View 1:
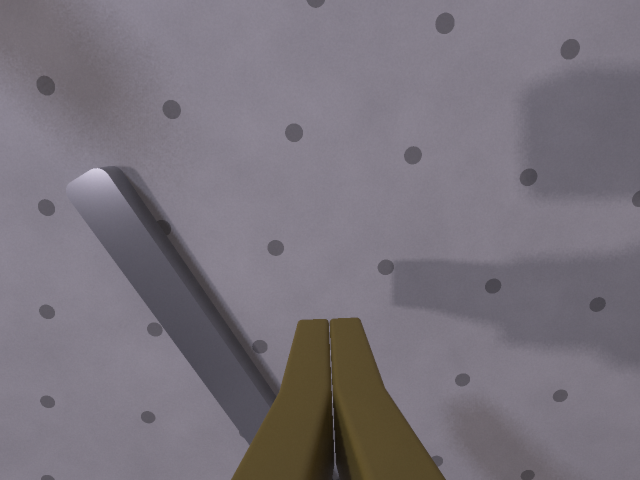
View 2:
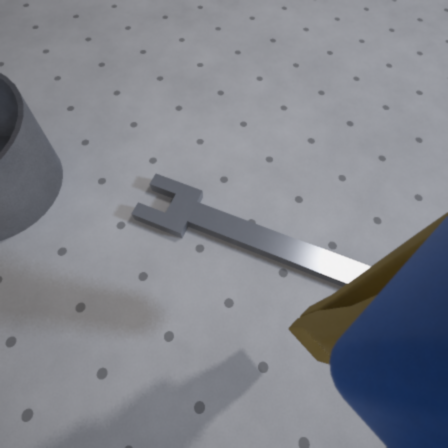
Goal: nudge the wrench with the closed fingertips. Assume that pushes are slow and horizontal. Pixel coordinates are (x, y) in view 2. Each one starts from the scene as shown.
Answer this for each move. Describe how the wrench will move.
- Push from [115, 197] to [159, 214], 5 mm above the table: It slides along with almost no turn.
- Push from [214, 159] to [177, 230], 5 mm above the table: It slides, and turns counterclockwise by about 20° (seen from above).
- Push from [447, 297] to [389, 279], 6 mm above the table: It slides along with almost no turn.
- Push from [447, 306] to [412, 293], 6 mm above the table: It slides along with almost no turn.
